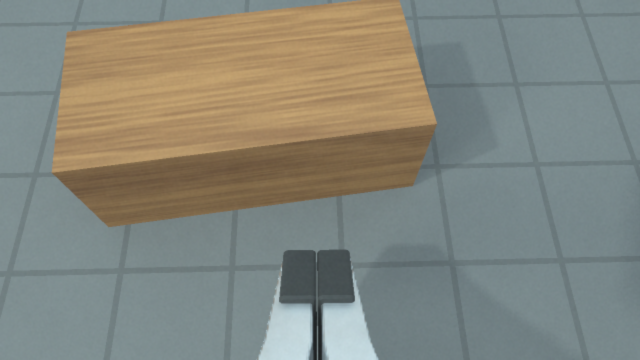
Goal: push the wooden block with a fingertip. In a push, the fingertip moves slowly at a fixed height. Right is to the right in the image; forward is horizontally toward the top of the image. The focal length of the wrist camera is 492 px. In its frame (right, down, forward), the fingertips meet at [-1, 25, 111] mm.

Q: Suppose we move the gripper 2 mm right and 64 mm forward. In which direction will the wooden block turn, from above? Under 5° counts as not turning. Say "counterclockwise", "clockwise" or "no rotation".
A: counterclockwise

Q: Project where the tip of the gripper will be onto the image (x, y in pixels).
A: [326, 69]

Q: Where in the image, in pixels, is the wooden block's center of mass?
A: [250, 113]

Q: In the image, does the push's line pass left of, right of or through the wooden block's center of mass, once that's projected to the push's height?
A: Right of it
